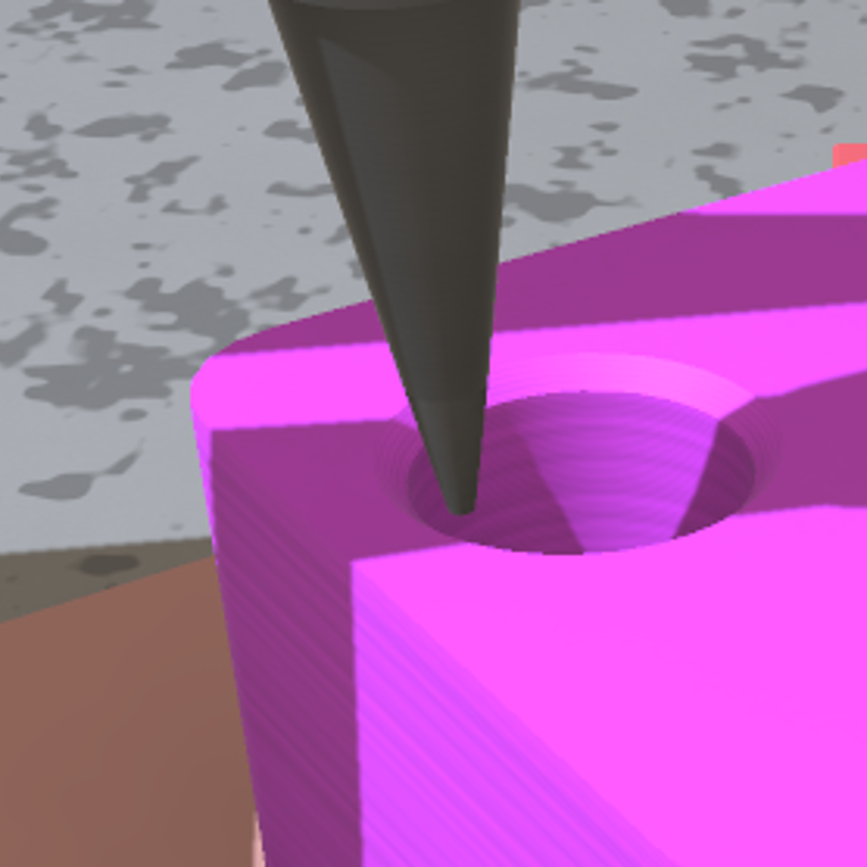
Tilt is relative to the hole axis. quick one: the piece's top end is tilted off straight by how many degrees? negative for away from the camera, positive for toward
+3°
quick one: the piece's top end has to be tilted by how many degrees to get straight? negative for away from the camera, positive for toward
-3°
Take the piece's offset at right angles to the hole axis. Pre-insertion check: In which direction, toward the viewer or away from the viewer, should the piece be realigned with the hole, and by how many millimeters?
Away from the viewer, 11 mm
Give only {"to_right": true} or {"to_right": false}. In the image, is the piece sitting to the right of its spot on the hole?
{"to_right": false}
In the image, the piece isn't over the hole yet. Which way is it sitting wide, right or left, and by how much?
Left, 8 mm
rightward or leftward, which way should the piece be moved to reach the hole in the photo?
rightward
